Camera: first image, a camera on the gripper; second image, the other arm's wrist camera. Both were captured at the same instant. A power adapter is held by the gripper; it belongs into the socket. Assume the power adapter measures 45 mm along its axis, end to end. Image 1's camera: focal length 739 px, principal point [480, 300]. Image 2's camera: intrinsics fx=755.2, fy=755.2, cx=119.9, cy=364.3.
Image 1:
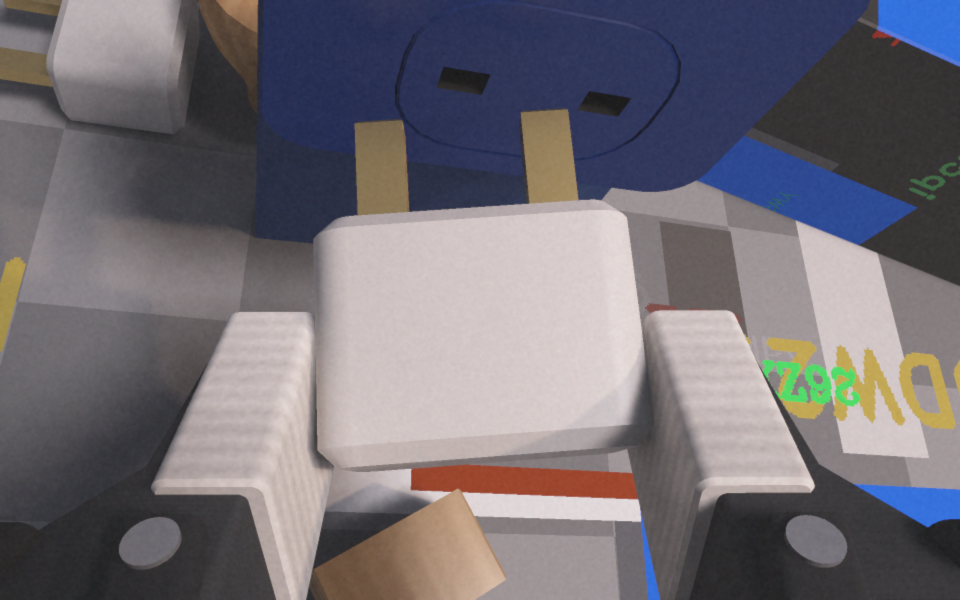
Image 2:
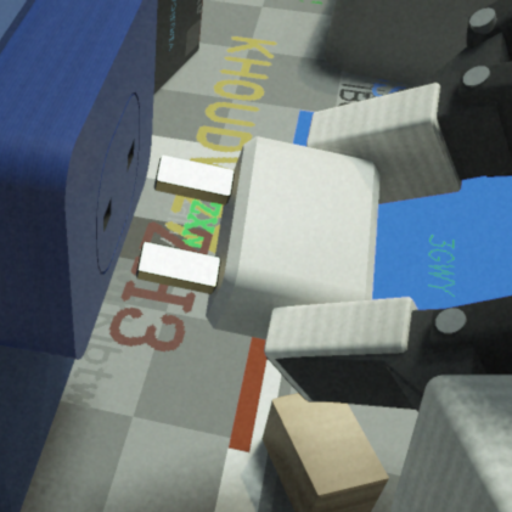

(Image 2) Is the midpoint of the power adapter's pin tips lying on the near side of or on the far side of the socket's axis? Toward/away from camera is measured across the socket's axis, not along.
Near side

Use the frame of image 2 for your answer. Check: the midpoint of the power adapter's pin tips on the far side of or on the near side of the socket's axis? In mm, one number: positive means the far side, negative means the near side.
-11.0

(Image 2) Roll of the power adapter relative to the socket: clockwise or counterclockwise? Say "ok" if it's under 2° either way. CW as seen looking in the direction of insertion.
Counterclockwise

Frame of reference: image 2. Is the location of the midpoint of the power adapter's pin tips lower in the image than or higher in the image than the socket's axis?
Lower

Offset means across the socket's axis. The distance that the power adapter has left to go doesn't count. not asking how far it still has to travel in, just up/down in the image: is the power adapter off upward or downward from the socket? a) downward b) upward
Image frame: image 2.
a

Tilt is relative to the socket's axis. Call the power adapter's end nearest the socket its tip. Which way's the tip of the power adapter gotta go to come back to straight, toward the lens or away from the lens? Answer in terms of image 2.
Away

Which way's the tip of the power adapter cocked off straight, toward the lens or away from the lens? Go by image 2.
Toward

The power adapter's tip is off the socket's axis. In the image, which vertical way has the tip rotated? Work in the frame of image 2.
Up
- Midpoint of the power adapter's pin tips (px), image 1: [461, 120]
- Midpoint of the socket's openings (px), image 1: [535, 92]
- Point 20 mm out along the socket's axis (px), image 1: [544, 210]
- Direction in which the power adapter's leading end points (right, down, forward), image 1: [-0.07, -0.97, 0.25]
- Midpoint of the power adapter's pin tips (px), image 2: [147, 215]
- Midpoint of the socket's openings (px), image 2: [119, 184]
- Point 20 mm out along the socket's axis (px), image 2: [208, 197]
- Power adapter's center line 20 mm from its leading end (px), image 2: [241, 235]
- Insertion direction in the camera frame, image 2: [-0.97, -0.18, 0.15]
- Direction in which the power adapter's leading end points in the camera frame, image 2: [-0.98, -0.20, -0.02]
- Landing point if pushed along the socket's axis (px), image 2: [106, 208]
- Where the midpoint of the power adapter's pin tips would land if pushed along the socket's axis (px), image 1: [460, 67]

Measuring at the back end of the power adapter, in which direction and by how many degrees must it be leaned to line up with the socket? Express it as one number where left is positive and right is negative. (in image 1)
+2°

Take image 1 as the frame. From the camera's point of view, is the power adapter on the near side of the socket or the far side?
The near side.

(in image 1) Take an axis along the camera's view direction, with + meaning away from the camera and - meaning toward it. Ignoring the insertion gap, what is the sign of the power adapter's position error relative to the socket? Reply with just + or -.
-
